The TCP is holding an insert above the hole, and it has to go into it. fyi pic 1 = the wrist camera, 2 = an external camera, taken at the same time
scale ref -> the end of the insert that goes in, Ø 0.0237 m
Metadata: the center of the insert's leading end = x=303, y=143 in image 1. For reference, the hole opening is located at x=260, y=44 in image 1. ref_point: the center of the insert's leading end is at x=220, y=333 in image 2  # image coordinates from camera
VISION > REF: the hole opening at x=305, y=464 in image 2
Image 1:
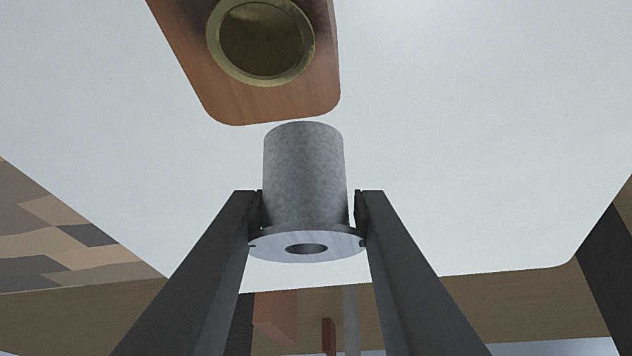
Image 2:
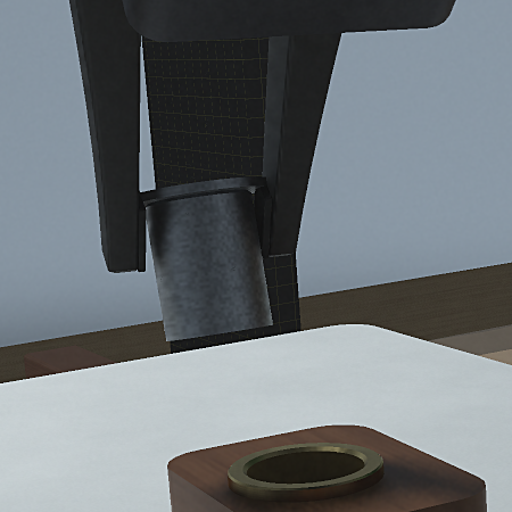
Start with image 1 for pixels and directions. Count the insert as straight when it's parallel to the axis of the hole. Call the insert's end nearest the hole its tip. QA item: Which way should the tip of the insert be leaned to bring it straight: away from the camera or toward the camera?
The tip should be leaned 11° away from the camera.
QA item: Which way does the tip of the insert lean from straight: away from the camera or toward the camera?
The tip leans 11° toward the camera.
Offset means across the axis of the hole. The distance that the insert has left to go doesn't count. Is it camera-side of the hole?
No.
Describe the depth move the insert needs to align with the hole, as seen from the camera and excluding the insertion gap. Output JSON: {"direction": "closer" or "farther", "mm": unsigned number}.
{"direction": "closer", "mm": 12.2}
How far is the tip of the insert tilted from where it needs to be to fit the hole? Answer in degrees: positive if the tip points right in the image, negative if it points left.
-4°
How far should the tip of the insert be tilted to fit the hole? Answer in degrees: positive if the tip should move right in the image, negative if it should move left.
+4°
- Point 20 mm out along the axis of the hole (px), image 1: x=254, y=86
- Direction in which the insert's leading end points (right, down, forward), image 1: [-0.04, -0.90, 0.43]
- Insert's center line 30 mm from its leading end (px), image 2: x=198, y=198
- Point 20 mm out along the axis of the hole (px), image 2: x=299, y=376
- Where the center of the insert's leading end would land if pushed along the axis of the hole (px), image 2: x=230, y=456
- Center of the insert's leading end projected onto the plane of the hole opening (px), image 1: x=305, y=80
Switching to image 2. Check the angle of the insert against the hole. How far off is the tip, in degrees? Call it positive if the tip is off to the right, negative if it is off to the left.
+5°
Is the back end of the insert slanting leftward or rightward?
It slants leftward.
